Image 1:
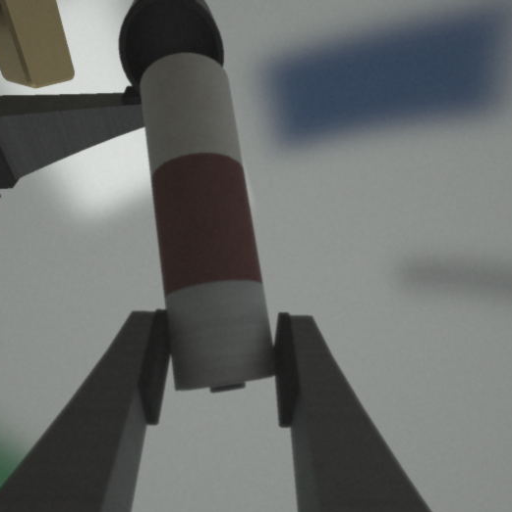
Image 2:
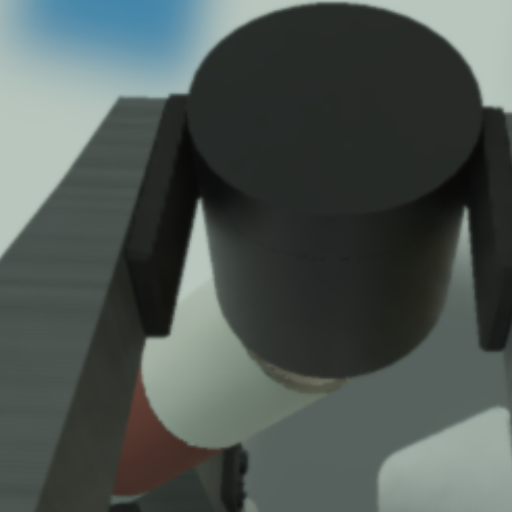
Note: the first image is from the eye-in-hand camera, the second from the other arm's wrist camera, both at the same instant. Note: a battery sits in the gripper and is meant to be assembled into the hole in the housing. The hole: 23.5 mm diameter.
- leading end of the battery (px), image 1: (185,86)
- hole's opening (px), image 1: (172,56)
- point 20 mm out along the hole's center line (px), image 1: (172,77)
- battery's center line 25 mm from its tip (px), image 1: (198,182)
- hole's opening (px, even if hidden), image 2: (332,268)
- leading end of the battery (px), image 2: (303,309)
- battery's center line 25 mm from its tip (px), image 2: (206,373)
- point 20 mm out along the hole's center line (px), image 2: (331,352)
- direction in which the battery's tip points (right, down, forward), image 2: [0.60, -0.54, -0.59]
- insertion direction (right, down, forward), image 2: [0.03, -0.72, -0.70]
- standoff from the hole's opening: 13.6 mm
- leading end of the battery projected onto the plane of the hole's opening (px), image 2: (301,248)
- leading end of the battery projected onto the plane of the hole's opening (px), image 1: (184,71)

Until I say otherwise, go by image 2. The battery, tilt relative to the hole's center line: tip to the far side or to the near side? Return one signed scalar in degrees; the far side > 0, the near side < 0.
-5

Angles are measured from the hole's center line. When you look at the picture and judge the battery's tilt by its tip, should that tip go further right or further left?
The tip should go further left.

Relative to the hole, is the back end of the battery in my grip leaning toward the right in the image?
No

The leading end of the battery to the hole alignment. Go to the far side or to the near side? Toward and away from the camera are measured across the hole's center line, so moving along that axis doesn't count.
near side

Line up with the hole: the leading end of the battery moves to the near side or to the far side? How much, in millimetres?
2.7 mm to the near side

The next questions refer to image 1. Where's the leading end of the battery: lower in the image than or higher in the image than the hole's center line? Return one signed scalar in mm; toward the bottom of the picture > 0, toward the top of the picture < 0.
3.7

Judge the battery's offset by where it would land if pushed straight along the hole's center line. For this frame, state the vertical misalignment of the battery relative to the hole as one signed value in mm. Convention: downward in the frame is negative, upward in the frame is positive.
-3.7 mm
